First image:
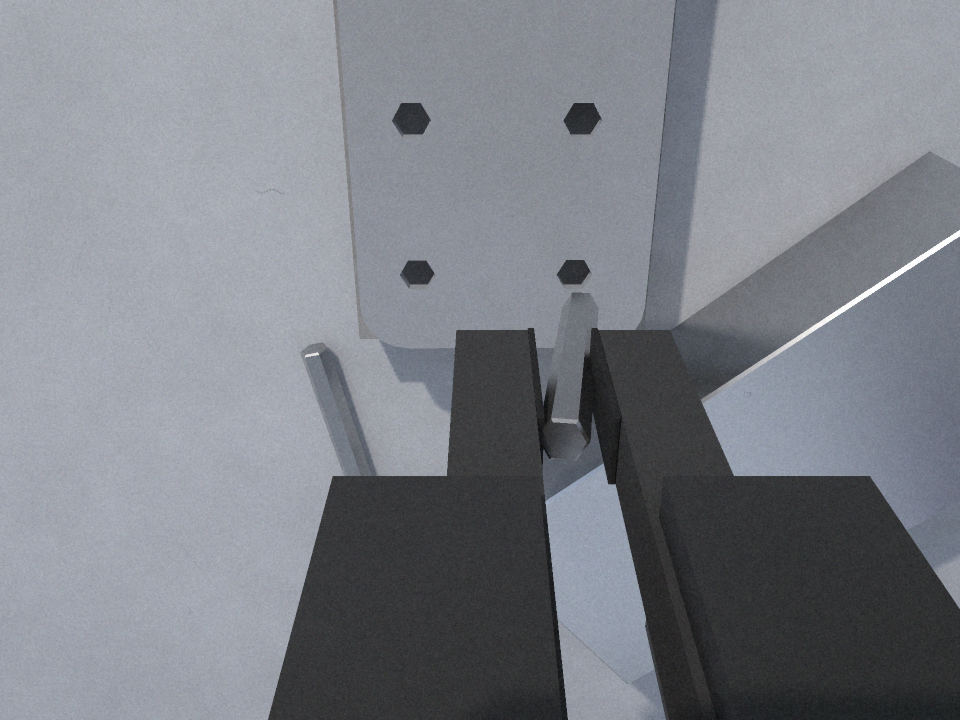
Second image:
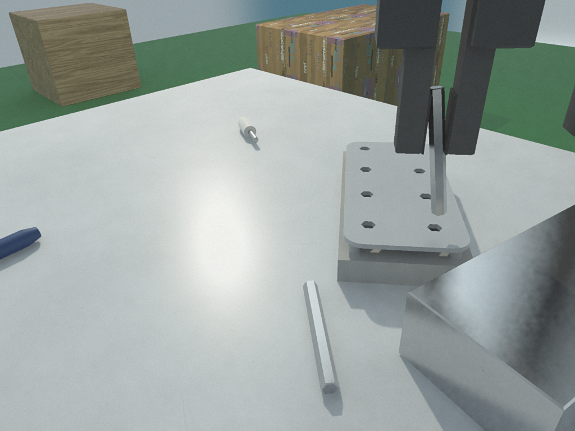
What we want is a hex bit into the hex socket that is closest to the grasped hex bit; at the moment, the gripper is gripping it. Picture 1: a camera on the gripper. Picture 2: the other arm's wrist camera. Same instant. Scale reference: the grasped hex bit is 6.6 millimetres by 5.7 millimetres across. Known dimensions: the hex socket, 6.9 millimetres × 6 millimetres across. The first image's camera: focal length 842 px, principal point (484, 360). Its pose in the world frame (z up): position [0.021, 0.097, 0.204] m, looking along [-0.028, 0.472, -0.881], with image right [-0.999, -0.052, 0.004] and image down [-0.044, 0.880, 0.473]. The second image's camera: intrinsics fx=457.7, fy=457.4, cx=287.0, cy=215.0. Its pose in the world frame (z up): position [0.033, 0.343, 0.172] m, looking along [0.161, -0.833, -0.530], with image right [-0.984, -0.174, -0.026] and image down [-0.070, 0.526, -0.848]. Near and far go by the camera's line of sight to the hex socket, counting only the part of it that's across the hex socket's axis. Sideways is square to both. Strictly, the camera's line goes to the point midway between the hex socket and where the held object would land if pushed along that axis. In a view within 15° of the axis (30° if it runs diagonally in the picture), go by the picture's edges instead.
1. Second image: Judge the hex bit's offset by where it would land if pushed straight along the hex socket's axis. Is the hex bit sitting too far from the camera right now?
No

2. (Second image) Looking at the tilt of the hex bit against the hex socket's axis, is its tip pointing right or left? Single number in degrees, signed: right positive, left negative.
10

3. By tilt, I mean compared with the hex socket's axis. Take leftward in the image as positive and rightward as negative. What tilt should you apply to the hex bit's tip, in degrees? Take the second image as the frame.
10°

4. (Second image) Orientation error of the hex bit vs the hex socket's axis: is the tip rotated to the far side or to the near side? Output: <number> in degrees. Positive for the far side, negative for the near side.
-5

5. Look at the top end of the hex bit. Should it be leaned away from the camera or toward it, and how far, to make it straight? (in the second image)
Toward the camera, 5 degrees

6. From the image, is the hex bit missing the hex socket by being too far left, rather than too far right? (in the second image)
No
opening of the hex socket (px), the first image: (574, 274)
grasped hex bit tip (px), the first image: (580, 307)
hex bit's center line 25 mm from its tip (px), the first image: (574, 354)
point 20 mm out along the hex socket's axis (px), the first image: (585, 319)
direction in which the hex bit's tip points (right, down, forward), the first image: [0.14, -0.36, 0.92]
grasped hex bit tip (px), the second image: (439, 212)
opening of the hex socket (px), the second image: (434, 227)
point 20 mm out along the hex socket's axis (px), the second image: (441, 189)
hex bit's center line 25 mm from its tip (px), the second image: (437, 159)
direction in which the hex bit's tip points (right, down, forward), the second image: [0.16, 0.90, 0.40]
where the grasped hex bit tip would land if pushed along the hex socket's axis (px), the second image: (436, 230)
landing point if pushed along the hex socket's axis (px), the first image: (575, 286)

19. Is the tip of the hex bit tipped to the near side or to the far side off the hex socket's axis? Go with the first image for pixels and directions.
far side

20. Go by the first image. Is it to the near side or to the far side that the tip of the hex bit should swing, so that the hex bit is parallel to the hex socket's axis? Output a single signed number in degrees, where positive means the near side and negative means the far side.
9
